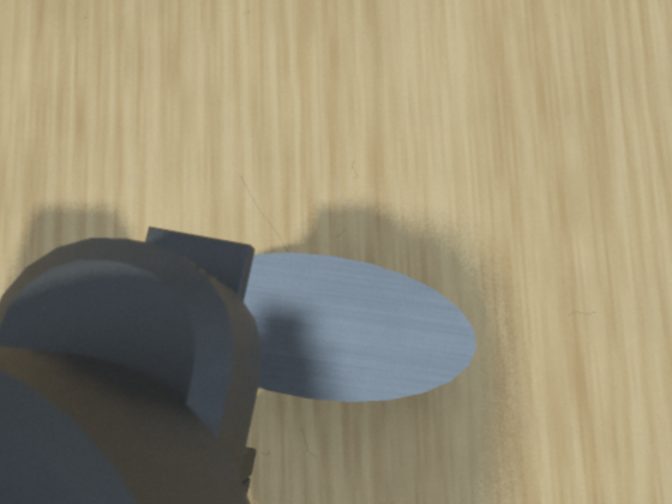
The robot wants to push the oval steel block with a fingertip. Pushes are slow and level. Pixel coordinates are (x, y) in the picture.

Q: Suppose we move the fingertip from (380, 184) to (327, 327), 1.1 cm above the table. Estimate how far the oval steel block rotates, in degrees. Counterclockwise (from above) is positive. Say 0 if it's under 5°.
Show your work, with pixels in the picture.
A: In the picture, it goes mostly down.
The center of mass is at (324, 331).
The push's line passes through the center of mass.
Pushing down, through the center of mass, slides it with almost no turn.
Answer: 0
